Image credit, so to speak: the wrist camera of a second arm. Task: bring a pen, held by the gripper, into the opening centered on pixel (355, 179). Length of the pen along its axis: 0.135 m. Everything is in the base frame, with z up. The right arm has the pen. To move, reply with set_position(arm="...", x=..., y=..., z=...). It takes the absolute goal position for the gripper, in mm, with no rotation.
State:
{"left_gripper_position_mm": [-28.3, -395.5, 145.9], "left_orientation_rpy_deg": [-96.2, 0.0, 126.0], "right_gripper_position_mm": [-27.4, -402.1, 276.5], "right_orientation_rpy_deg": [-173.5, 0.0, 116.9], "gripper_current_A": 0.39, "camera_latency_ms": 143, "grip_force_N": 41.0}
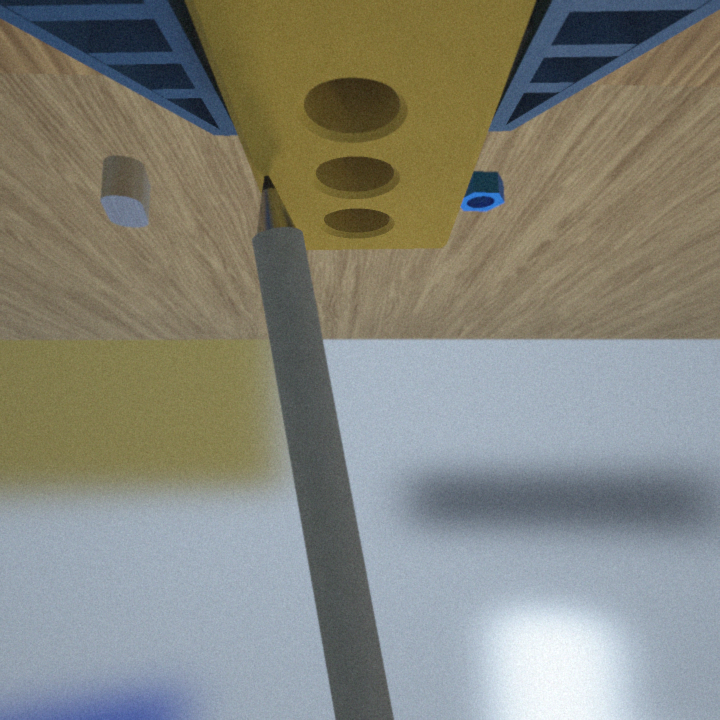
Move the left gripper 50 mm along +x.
set_position(arm="left", x=21.7, y=-395.5, z=145.9)
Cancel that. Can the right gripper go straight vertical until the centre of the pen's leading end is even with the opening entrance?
set_position(arm="right", x=-27.4, y=-402.1, z=276.3)
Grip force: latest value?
41.0 N
